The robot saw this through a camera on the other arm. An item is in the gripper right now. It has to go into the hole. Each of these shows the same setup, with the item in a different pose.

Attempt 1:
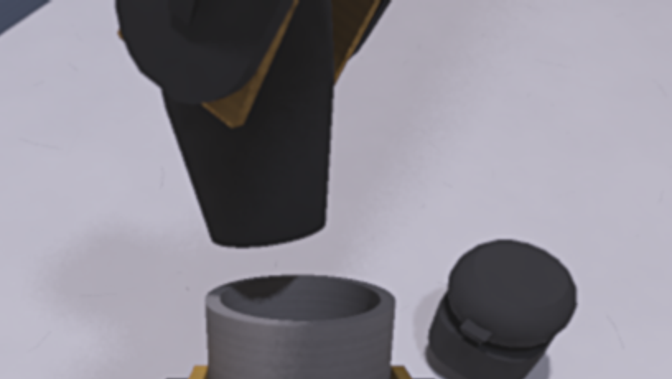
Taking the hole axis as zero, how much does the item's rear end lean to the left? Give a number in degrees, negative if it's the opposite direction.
7.4

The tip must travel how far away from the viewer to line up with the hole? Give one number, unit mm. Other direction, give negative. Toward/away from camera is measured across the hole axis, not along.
-6
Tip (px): (268, 230)

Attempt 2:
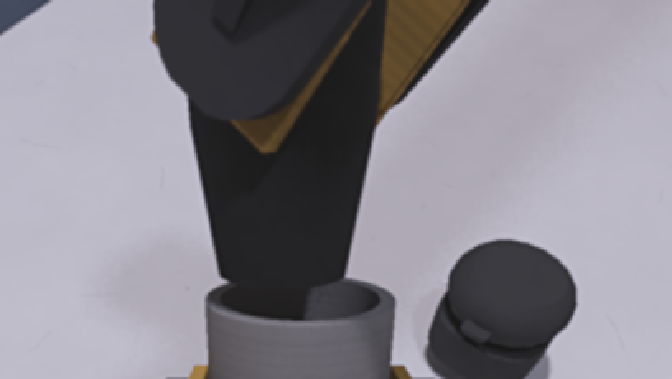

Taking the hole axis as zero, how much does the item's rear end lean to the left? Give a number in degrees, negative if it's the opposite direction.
-0.1

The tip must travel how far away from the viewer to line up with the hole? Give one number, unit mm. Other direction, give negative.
5
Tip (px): (282, 272)

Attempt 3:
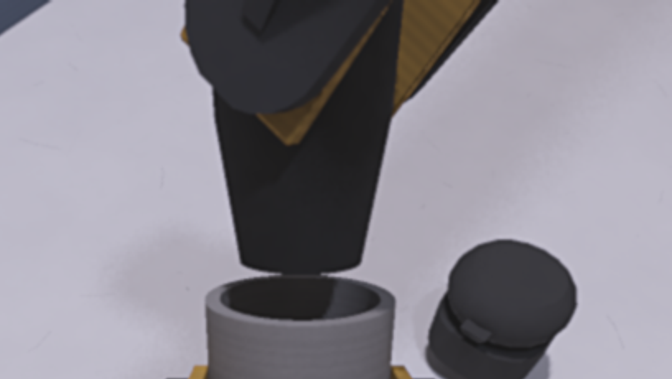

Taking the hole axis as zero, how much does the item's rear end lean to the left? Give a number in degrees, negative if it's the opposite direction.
0.0

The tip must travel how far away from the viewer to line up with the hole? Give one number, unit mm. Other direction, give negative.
0
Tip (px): (300, 260)

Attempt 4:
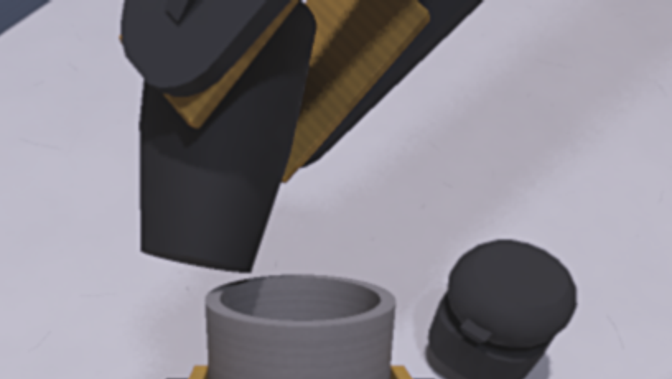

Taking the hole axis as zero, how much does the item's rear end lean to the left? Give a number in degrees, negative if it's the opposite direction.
-11.0

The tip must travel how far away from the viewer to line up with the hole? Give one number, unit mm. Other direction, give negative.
-9
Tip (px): (196, 262)

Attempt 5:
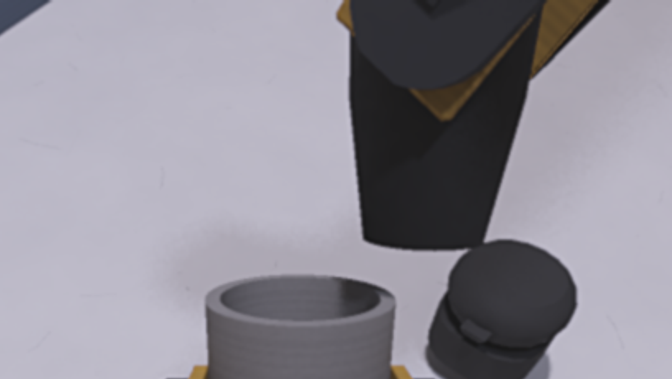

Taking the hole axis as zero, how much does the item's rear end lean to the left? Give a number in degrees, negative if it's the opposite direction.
0.0

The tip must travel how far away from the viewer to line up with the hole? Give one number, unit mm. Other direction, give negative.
-6
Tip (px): (422, 239)

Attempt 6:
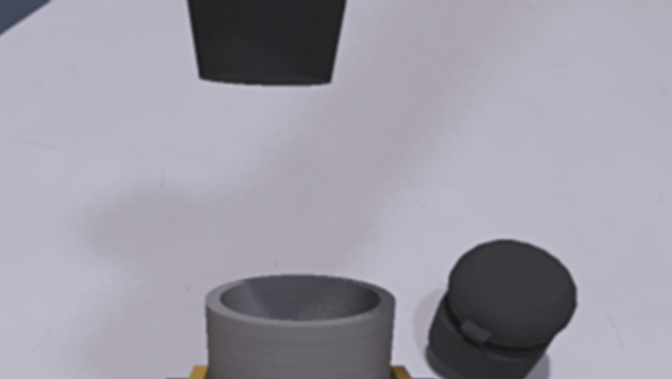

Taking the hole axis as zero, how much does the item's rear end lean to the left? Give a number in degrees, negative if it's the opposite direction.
-1.6

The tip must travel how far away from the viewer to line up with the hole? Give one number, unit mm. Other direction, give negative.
-3
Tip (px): (265, 80)

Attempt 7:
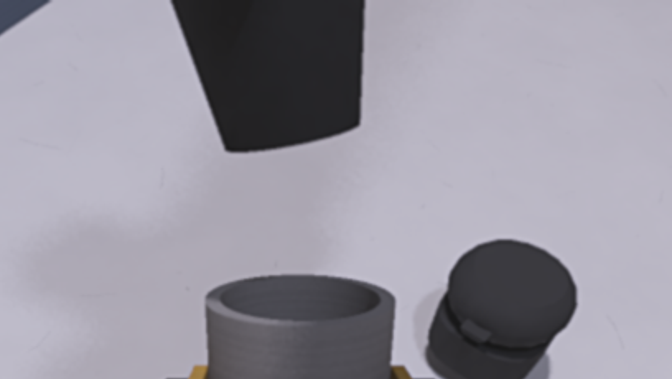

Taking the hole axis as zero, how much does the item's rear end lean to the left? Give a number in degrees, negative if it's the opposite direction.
10.1

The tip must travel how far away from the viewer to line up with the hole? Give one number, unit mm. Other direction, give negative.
4
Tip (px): (292, 136)

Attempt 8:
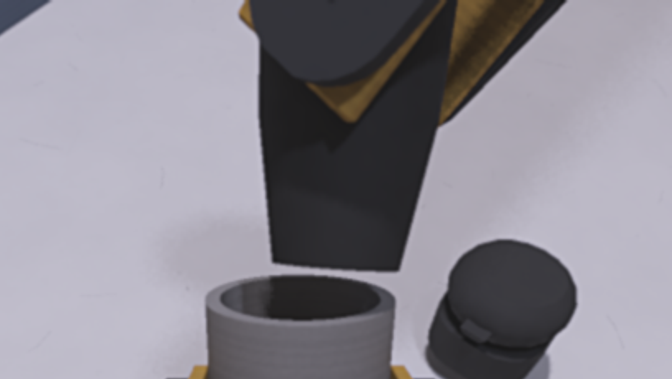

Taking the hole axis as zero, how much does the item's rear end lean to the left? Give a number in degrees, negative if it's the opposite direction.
-3.0

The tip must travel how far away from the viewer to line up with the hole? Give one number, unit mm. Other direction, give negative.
5
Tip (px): (335, 266)
